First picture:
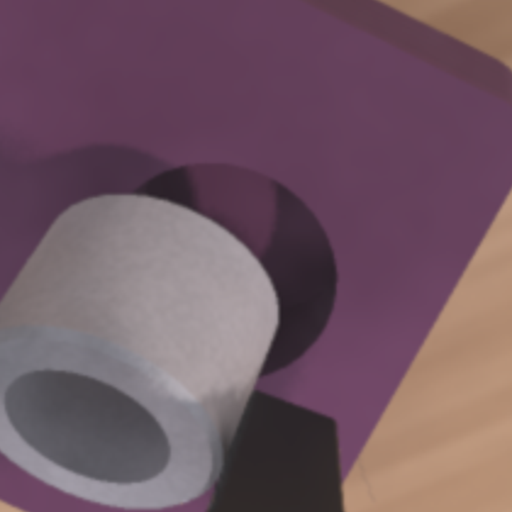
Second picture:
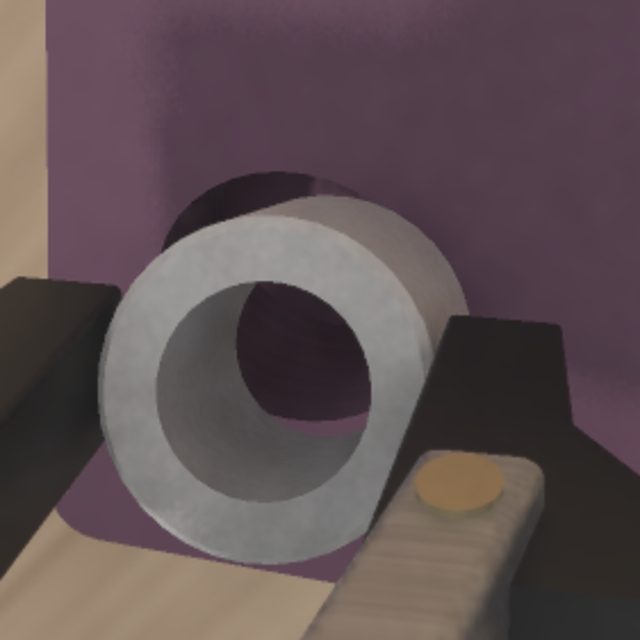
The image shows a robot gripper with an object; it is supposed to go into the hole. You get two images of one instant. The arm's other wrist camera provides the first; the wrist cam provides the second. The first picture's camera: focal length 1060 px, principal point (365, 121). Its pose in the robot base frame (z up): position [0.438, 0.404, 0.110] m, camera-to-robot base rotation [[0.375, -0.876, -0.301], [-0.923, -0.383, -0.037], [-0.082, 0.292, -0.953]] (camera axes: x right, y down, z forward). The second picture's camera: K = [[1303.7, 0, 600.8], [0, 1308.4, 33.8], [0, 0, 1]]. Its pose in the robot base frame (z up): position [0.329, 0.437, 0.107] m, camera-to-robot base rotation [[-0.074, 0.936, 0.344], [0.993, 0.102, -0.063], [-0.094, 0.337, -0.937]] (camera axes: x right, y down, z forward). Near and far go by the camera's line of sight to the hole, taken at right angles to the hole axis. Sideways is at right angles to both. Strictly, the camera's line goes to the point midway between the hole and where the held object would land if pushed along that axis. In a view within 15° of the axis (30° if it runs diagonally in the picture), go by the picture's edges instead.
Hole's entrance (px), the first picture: (218, 275)
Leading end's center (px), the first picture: (160, 288)
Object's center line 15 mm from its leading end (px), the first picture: (91, 419)
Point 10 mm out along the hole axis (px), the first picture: (194, 323)
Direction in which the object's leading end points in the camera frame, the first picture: [0.22, -0.60, 0.77]
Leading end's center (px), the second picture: (326, 342)
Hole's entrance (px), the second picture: (295, 301)
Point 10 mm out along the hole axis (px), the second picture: (253, 371)
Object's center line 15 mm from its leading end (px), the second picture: (267, 388)
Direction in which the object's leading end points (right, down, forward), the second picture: [0.05, 0.04, 1.00]
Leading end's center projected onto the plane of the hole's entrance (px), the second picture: (347, 303)
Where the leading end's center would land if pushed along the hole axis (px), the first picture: (176, 262)
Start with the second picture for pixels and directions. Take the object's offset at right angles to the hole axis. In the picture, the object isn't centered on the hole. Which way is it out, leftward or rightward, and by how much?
Rightward, 3.8 mm
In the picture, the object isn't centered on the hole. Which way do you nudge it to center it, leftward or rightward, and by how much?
Leftward, 3.8 mm
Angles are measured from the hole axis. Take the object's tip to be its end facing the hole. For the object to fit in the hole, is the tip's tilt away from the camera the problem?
Yes
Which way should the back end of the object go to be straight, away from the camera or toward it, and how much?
Away from the camera, 20 degrees.
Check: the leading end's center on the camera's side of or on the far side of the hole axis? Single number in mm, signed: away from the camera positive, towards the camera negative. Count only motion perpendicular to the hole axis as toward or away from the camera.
-2.2
